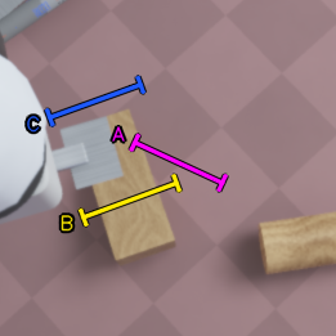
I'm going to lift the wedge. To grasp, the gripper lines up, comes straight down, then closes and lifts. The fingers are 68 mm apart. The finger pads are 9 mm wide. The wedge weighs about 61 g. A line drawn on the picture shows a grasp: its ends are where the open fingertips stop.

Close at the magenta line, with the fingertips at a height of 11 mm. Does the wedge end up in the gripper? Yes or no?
No
